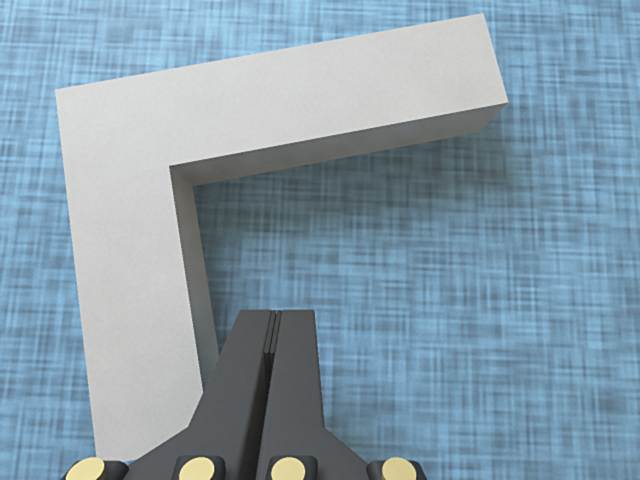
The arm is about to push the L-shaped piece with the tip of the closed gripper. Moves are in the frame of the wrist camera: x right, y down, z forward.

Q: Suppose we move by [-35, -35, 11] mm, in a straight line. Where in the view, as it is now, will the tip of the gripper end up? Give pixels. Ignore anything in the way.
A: [157, 207]

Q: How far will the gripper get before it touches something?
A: About 13 mm

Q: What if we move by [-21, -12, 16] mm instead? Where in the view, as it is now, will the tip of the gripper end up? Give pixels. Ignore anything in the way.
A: [211, 285]

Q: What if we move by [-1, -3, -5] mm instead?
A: [273, 333]

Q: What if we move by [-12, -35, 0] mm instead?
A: [230, 202]

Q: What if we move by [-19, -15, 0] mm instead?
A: [205, 280]
